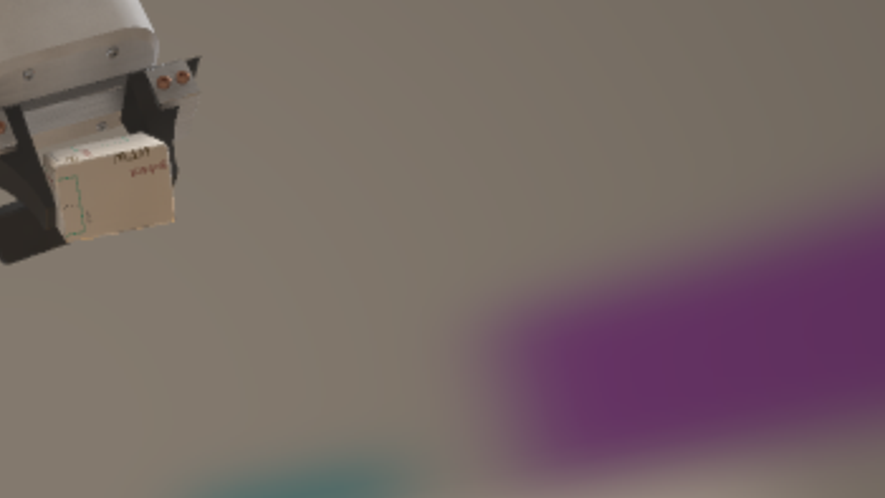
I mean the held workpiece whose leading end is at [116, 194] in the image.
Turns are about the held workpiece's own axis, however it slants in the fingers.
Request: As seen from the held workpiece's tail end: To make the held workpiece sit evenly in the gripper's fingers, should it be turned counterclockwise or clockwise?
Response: clockwise
